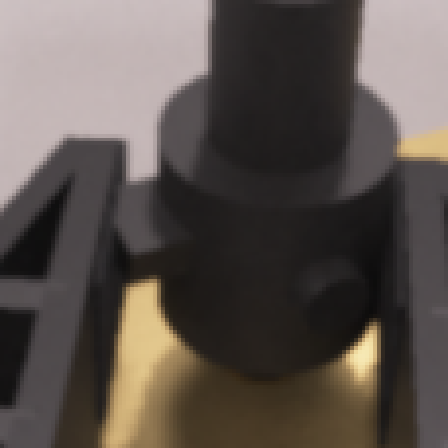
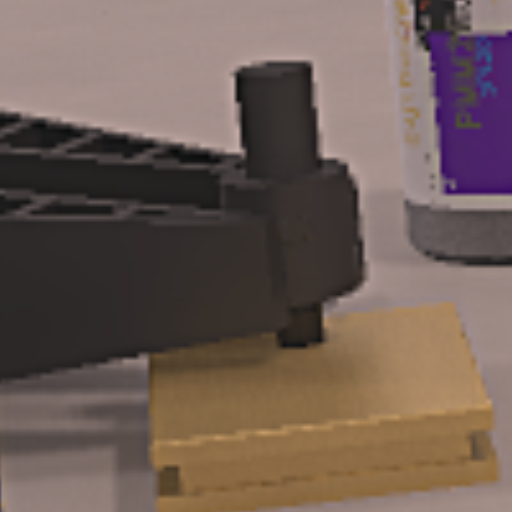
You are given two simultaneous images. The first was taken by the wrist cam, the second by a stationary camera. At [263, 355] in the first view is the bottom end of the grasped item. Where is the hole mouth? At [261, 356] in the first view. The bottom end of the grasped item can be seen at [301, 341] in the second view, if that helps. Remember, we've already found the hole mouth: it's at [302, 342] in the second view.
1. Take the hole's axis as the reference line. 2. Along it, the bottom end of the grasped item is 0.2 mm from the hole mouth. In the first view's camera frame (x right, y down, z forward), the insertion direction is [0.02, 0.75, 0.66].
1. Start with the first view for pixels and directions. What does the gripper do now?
It's lined up and straight, so push it straight in.
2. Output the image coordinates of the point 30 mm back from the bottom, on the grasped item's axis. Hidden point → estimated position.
[281, 83]
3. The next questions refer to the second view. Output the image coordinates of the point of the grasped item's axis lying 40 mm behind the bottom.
[273, 75]
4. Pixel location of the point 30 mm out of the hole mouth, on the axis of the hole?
[282, 142]
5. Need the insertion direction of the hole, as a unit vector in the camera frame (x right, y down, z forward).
[0.09, 0.99, 0.11]
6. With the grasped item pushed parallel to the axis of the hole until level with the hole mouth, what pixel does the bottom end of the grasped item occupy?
[301, 342]
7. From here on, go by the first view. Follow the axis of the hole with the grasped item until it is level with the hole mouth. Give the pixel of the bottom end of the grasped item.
[263, 356]
